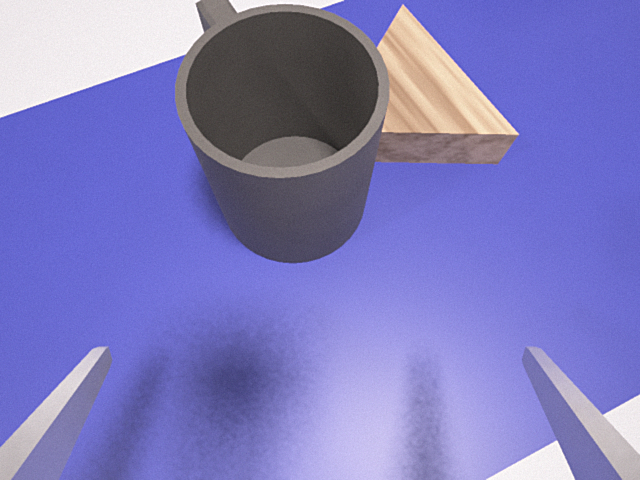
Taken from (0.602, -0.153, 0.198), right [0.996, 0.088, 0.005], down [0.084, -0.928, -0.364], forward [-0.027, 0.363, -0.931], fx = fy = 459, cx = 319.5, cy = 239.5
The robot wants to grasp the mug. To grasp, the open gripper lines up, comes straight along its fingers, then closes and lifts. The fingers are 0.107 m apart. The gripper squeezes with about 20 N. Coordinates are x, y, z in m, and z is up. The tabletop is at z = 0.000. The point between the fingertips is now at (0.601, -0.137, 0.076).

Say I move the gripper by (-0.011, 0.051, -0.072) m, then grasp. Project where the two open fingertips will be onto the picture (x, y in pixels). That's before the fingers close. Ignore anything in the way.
(183, 256) and (423, 256)

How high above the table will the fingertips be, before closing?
0.005 m

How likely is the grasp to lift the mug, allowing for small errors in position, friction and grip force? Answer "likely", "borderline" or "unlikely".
unlikely
